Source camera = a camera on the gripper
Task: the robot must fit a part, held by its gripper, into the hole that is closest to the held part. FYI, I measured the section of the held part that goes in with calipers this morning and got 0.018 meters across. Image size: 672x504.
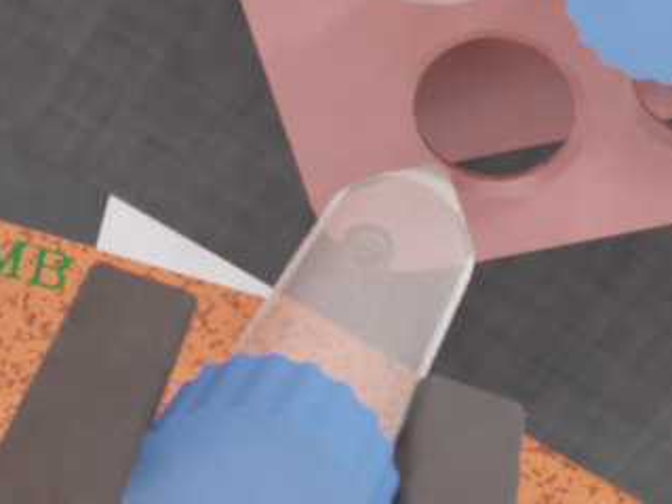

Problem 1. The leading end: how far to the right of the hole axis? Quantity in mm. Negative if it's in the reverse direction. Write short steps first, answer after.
Leading end at (432, 180), hole at (493, 115)
Gap along the axis ≈ 11.7 mm
Pushed straight in, it lands at (441, 132)
Its miss has a component of 48.3 px left
Scale that way ≈ 7.75 px/mm
Offset = 48.3 / 7.75 = 6.2 mm
=> -6.2
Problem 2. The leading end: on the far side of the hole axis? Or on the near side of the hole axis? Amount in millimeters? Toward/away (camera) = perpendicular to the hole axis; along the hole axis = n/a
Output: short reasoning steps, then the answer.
Leading end at (432, 180), hole at (493, 115)
Gap along the axis ≈ 11.7 mm
Pushed straight in, it lands at (441, 132)
Its miss has a component of 25.1 px to the far side
Scale that way ≈ 6.81 px/mm
Offset = 25.1 / 6.81 = 3.7 mm
=> 3.7 mm to the far side
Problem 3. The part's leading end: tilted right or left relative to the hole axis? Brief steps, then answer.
Leading end at (432, 180)
50 mm back along its center line: (295, 430)
If it were straight, that would be at (377, 465)
The difference has a component of 87.4 px left
At about 10.73 px/mm, that's 87.4 / 10.73 = 8.1 mm
Its rear end leans asin(8.1 / 50) = 9° that way, so its leading end points right
=> Right
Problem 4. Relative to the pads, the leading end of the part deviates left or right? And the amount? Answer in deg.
10° right
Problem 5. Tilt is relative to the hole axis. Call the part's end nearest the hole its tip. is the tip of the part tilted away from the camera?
yes
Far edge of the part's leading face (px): (429, 196)
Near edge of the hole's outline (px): (505, 43)
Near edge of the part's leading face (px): (435, 164)
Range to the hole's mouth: 21.0 cm
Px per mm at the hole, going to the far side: 6.9
